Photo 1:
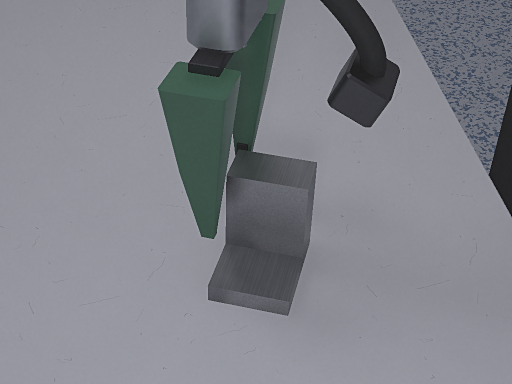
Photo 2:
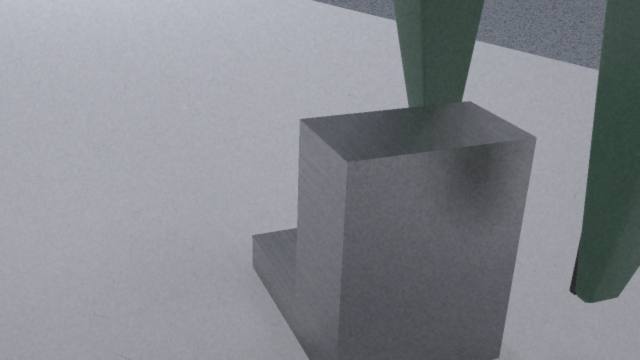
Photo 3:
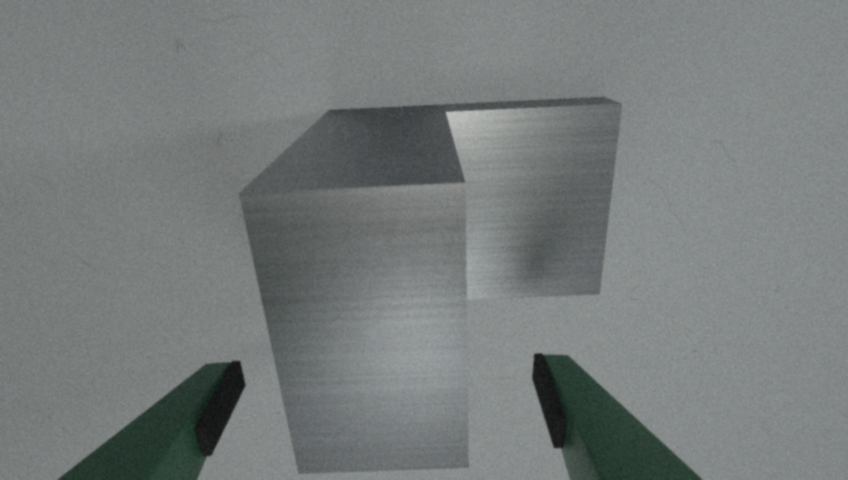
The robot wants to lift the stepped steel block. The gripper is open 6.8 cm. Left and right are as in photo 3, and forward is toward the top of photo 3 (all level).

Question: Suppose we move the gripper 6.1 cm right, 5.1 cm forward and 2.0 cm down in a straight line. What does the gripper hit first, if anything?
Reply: The stepped steel block
